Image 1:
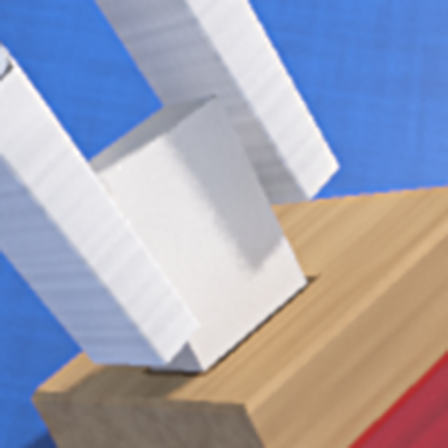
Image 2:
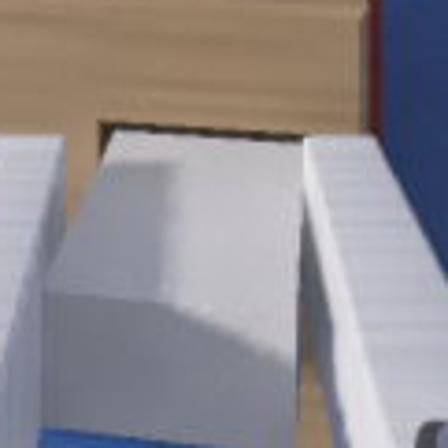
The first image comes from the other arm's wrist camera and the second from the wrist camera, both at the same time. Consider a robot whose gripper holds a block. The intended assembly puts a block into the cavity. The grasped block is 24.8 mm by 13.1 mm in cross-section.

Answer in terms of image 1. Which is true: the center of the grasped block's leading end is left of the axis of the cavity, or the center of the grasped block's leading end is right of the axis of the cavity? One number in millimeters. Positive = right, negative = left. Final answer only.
-0.3

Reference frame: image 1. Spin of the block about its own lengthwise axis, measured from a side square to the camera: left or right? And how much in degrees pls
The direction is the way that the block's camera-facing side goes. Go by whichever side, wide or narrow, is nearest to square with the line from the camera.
right, 35°

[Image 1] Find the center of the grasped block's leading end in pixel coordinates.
(229, 326)

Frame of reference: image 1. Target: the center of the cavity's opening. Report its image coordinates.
(230, 324)

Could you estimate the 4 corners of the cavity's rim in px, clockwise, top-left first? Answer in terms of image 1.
(140, 374), (253, 277), (322, 275), (205, 376)

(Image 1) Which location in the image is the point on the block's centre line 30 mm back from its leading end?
(146, 158)

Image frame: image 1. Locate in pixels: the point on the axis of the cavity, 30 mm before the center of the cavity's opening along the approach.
(147, 158)

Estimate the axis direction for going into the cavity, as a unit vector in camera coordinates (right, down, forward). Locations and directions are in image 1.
[0.46, 0.81, 0.37]

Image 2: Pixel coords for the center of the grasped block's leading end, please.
(209, 188)

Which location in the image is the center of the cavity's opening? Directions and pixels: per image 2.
(203, 191)

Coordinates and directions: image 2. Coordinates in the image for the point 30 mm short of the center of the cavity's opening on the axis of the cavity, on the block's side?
(165, 352)

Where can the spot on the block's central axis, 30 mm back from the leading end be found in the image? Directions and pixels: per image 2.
(170, 348)

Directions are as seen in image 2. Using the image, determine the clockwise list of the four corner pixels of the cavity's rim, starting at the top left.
(97, 120), (313, 134), (313, 266), (97, 247)

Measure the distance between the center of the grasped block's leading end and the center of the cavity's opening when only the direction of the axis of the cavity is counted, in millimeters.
0.2 mm

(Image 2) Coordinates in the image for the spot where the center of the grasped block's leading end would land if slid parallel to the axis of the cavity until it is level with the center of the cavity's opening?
(209, 187)

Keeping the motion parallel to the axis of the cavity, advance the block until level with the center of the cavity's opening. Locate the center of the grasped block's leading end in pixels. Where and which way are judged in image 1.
(230, 327)
